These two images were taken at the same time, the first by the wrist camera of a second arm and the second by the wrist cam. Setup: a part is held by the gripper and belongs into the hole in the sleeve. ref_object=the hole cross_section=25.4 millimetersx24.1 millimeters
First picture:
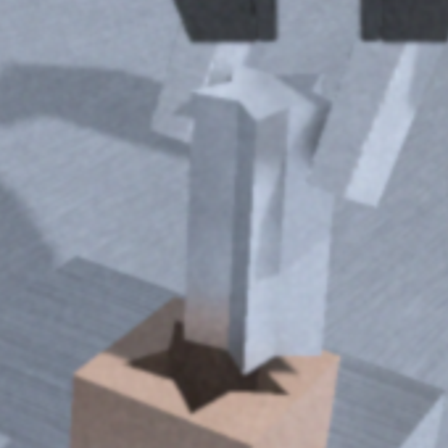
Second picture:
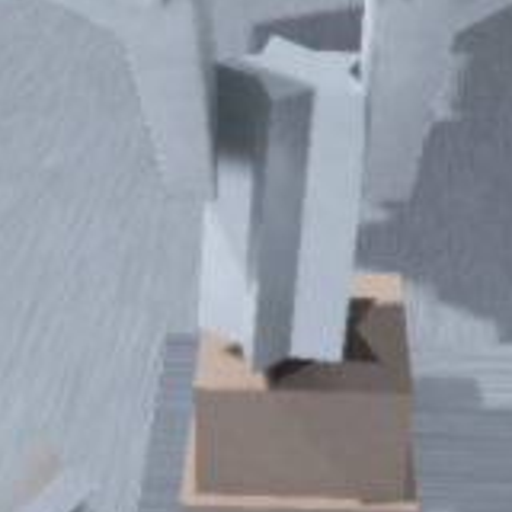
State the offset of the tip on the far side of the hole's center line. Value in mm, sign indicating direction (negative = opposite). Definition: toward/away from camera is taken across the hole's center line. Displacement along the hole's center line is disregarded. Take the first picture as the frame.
4
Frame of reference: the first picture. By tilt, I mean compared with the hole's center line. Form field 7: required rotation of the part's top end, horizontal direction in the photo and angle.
Right, 3°
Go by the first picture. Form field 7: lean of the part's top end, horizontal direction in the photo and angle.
Left, 3°
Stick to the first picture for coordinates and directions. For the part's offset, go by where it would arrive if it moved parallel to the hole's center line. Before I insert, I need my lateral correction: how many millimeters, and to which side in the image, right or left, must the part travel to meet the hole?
6 mm, left
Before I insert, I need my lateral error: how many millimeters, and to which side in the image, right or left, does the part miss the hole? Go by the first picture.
6 mm, right
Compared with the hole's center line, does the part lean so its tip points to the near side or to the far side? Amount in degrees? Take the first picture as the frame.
0°
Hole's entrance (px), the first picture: x=210, y=365
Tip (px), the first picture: x=256, y=335
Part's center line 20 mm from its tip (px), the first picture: x=262, y=215
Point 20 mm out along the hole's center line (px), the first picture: x=223, y=245
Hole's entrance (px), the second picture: x=304, y=326
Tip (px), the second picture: x=276, y=330
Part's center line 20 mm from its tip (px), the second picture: x=287, y=203
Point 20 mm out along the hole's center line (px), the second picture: x=309, y=207
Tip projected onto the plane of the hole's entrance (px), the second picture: x=275, y=351
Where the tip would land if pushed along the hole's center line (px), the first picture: x=253, y=356
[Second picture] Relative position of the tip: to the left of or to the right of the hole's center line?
Left
